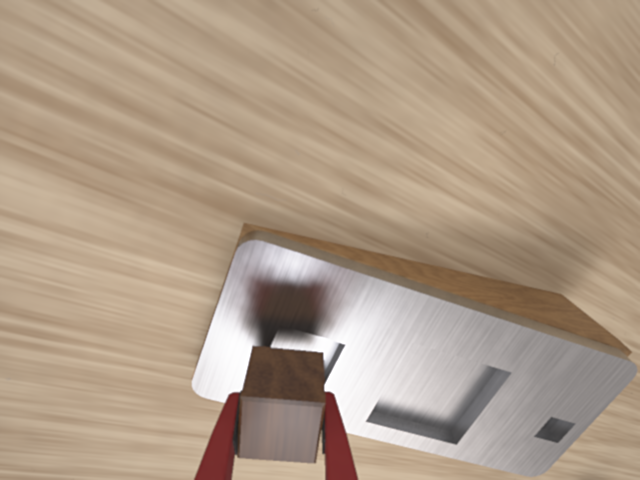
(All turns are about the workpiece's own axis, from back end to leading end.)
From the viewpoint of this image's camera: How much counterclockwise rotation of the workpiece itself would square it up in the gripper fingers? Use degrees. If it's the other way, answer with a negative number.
+5.2

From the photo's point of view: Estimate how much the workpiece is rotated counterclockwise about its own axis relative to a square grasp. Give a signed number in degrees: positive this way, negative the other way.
-5.2
